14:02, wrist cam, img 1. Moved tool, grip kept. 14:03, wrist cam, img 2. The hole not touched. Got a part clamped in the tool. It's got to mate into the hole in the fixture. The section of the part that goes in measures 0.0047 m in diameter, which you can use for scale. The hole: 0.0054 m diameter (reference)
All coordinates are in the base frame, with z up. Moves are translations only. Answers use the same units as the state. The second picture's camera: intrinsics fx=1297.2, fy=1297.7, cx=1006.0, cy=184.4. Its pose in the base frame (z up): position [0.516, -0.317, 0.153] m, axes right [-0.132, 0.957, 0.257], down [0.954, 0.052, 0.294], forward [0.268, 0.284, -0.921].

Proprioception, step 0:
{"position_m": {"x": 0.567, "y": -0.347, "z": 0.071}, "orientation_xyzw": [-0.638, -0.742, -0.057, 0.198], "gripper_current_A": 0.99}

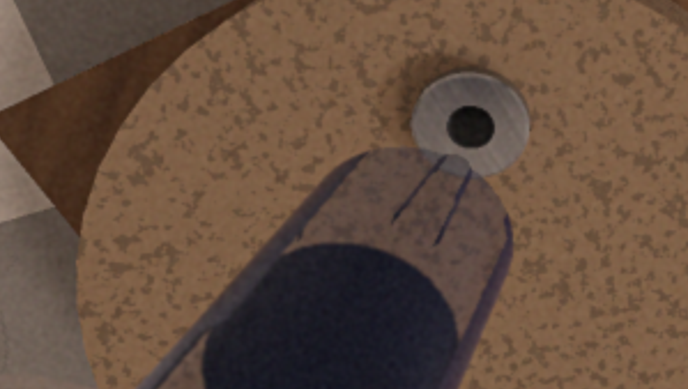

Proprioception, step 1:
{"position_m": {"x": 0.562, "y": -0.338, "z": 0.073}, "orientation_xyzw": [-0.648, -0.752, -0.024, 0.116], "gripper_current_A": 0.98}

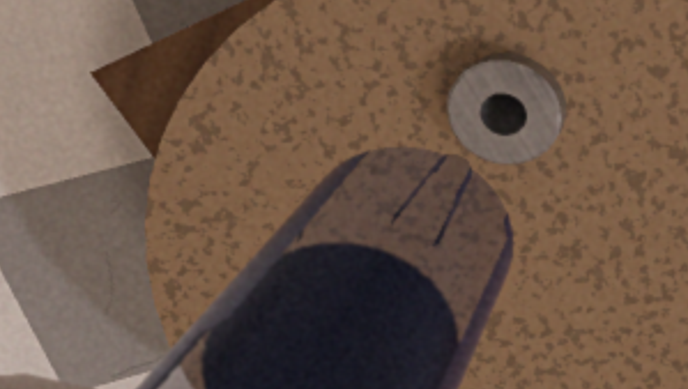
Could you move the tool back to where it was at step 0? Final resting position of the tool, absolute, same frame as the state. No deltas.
{"x": 0.567, "y": -0.347, "z": 0.071}

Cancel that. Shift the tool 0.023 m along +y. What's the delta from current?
{"x": 0.000, "y": 0.023, "z": 0.000}

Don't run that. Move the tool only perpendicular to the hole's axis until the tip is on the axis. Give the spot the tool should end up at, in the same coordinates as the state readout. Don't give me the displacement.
{"x": 0.563, "y": -0.338, "z": 0.073}
